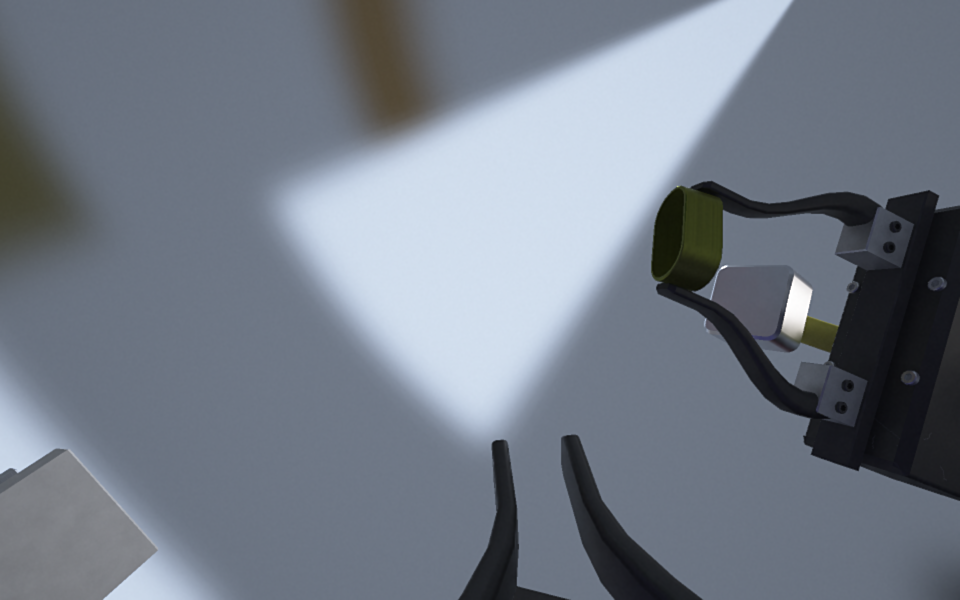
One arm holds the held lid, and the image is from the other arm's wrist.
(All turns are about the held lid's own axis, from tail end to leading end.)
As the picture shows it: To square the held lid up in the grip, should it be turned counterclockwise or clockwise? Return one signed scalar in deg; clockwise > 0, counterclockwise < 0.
19.1
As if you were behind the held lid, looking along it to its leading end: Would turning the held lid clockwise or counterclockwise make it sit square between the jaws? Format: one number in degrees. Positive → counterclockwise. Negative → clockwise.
19.1
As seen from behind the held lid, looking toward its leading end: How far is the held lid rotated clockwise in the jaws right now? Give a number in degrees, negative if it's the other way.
19.1
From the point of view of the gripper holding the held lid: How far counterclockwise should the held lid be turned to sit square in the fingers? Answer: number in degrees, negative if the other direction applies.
19.1
